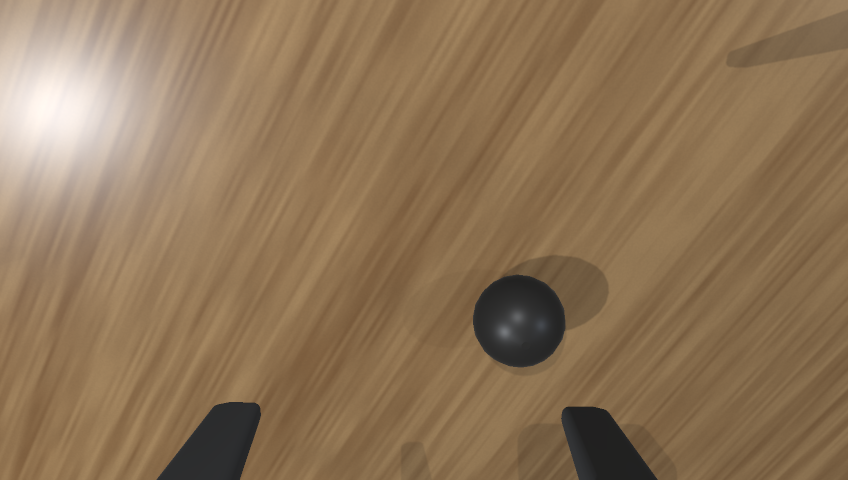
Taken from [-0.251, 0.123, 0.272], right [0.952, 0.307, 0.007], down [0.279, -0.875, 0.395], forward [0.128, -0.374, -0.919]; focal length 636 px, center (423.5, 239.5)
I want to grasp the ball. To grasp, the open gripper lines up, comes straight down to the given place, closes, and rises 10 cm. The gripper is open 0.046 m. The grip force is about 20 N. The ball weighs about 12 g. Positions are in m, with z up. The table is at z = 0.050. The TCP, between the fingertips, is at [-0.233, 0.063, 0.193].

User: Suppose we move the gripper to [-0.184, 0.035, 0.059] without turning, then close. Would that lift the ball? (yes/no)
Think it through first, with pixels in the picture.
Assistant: Open fingertips: [456, 270] and [580, 272]
Their height above the table: 0.009 m
Way in: clear.
The fingers overlap it by 0.016 m from their tips.
They only catch its edge, so the first finger pushes it aside.
Answer: no

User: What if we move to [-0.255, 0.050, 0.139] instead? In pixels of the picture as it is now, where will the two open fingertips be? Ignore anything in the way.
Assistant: [209, 281] and [407, 284]

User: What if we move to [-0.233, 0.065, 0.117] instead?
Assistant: [329, 217] and [505, 220]
